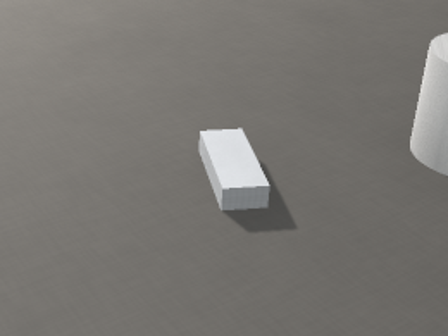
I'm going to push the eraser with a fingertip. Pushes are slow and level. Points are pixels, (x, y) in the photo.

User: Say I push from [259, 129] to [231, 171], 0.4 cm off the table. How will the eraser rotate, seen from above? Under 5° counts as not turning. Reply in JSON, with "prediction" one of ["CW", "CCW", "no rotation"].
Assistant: {"prediction": "CCW"}
